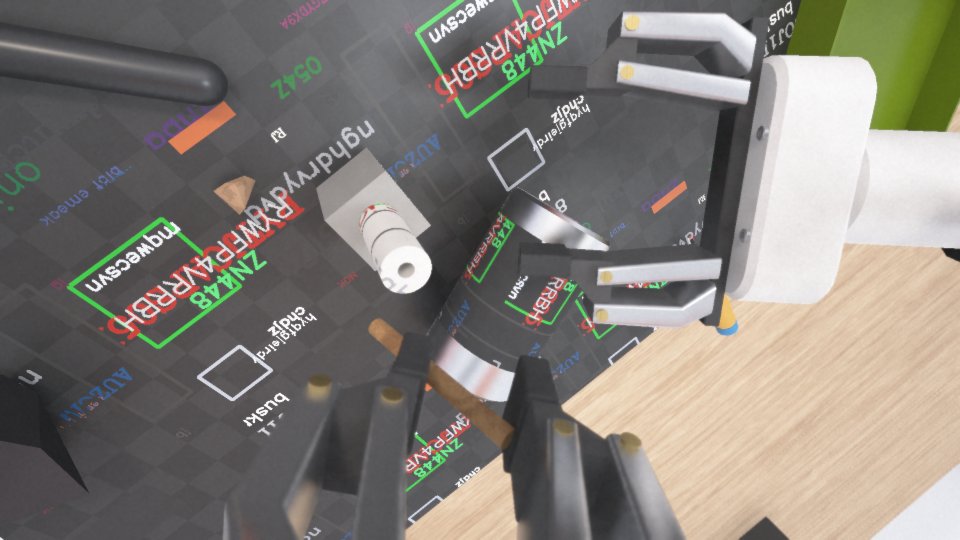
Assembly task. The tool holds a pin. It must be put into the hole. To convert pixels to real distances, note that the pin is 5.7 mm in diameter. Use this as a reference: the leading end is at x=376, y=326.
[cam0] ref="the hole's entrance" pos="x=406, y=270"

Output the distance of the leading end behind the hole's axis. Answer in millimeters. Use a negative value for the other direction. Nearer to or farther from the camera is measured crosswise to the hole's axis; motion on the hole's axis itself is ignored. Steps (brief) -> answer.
Leading end at x=376, y=326, hole at x=406, y=270
Gap along the axis ≈ 10.4 mm
Pushed straight in, it lands at x=370, y=310
Its miss has a component of 22.3 px away from the viewer
Scale that way ≈ 2.6 px/mm
Offset = 22.3 / 2.6 = 8.6 mm
So: +8.6
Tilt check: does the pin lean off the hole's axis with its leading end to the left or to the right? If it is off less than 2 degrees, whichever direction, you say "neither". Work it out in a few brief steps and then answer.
Leading end at x=376, y=326
50 mm back along its center line: x=490, y=423
If it were straight, that would be at x=415, y=441
The difference has a component of 76.0 px to the right
At about 4.24 px/mm, that's 76.0 / 4.24 = 17.9 mm
Its rear end leans asin(17.9 / 50) = 21° that way, so its leading end points to the left
So: Left
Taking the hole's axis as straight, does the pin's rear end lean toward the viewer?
No
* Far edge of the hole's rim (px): x=409, y=277
